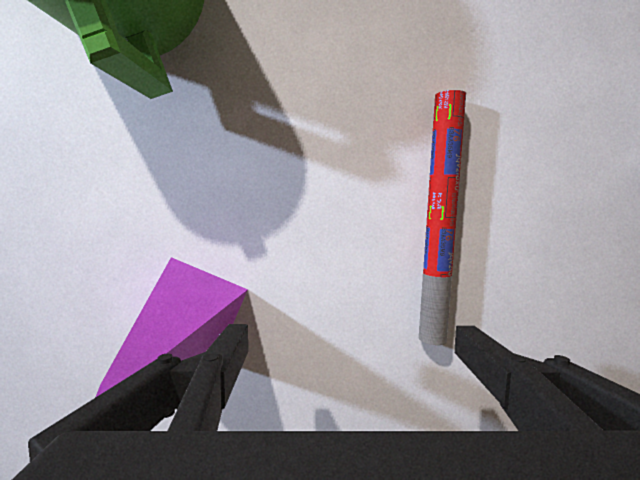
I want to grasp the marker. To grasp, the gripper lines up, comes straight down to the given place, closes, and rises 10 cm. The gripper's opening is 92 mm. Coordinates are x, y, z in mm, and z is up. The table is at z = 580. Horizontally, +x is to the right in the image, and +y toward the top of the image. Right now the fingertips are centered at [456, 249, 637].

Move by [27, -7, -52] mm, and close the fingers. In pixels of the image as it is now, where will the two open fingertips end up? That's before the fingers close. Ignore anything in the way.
[310, 312] and [463, 313]

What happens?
It's held firmly, and lifts cleanly.
